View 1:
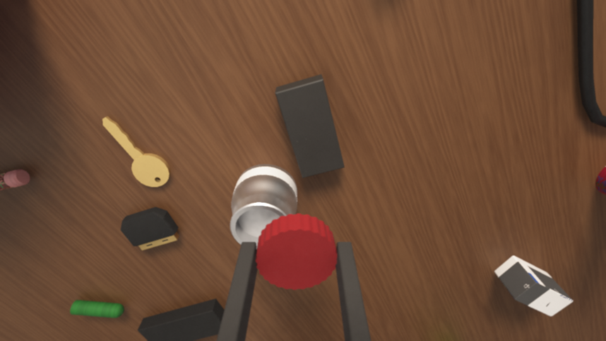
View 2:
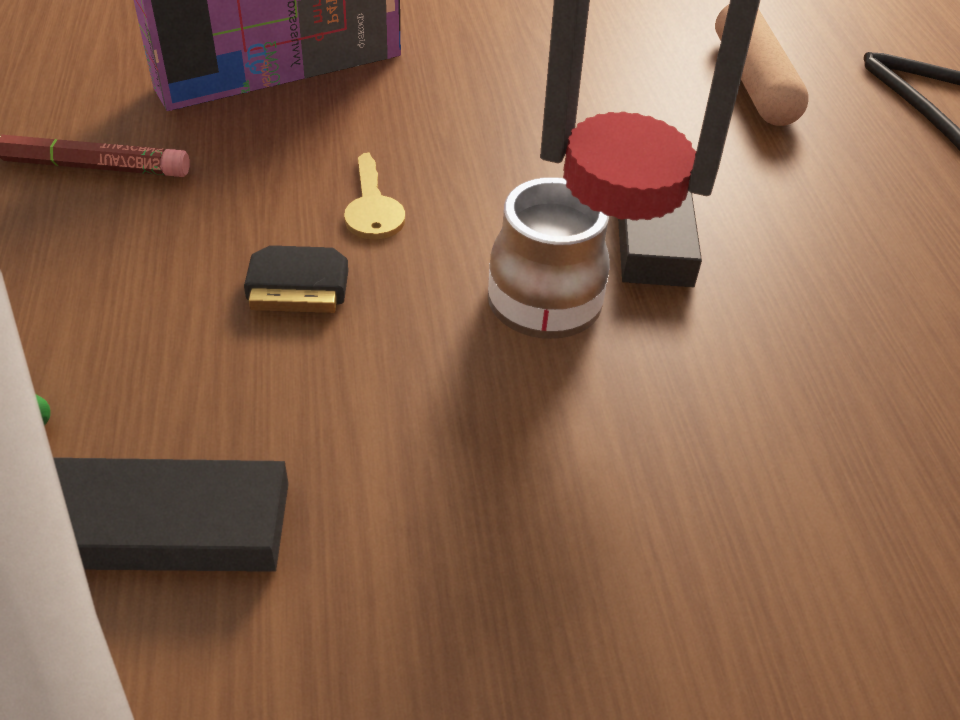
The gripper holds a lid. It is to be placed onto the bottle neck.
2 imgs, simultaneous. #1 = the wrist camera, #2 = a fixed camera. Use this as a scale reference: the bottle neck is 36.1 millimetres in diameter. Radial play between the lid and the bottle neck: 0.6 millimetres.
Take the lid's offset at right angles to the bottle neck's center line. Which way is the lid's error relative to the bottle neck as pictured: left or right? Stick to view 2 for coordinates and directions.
Right
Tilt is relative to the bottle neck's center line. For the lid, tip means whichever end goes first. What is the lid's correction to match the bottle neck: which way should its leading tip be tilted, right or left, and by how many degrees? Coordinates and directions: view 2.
Right, 2 degrees
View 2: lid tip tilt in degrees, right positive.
-2
